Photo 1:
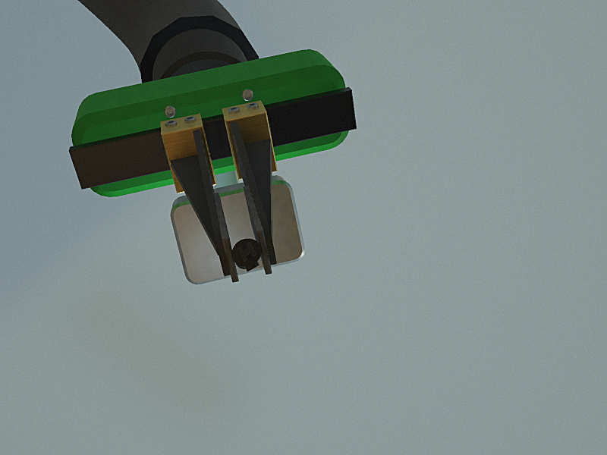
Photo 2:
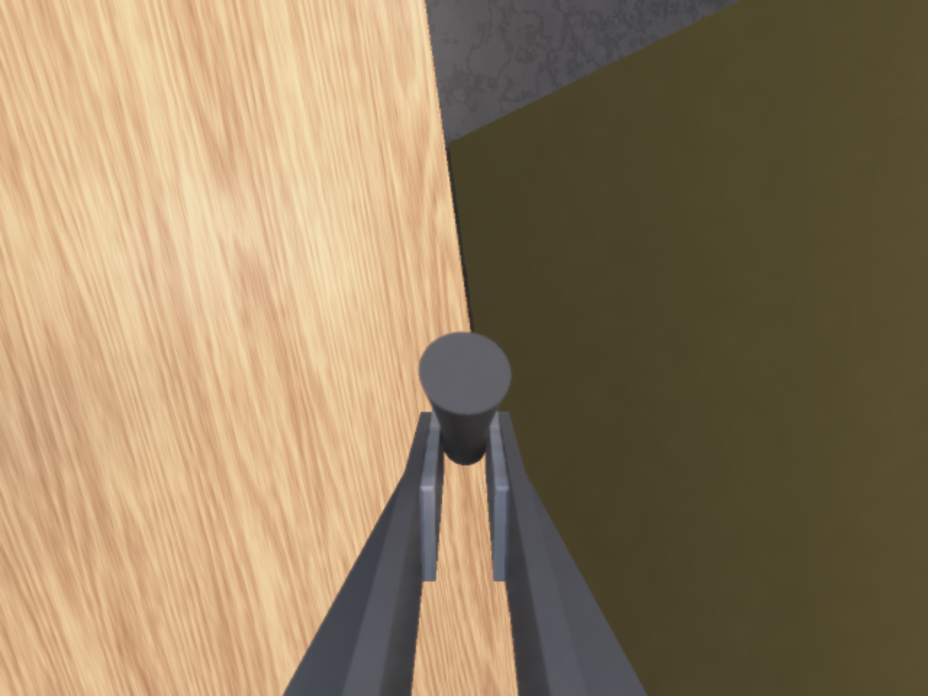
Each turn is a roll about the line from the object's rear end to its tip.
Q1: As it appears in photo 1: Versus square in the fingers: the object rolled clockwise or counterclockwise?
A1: Counterclockwise
